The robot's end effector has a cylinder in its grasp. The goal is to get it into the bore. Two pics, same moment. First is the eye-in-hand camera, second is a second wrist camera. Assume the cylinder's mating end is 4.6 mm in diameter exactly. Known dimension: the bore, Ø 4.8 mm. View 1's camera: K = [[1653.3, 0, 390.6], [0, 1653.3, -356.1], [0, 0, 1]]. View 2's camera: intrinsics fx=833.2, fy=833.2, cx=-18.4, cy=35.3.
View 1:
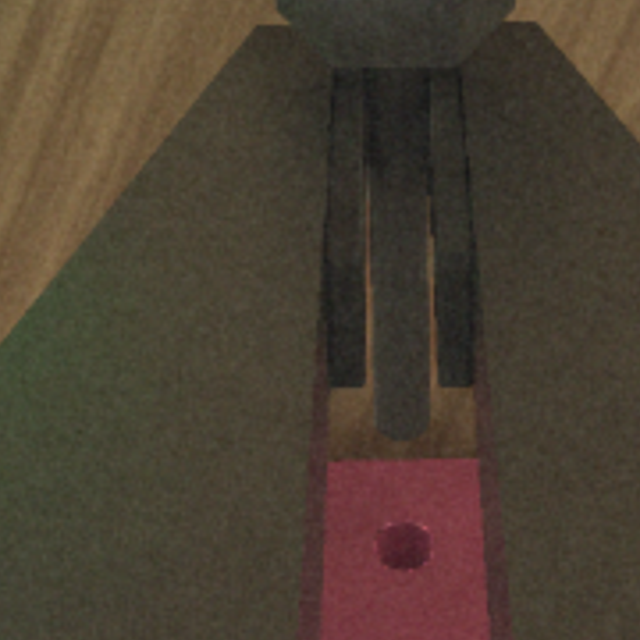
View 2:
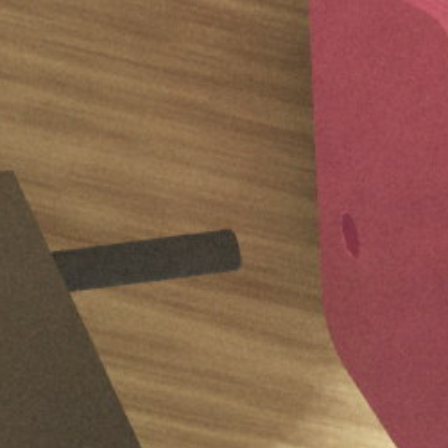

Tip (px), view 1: [401, 421]
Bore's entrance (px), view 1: [404, 544]
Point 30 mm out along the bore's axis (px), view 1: [399, 236]
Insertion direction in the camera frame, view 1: [0.01, 0.95, 0.30]
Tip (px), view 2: [235, 249]
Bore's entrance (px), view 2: [349, 234]
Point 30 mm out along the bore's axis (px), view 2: [77, 269]
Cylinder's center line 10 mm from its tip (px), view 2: [144, 261]
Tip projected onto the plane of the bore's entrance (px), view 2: [349, 234]
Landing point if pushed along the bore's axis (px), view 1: [403, 544]
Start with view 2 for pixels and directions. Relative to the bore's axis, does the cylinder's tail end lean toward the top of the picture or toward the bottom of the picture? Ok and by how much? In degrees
0 deg
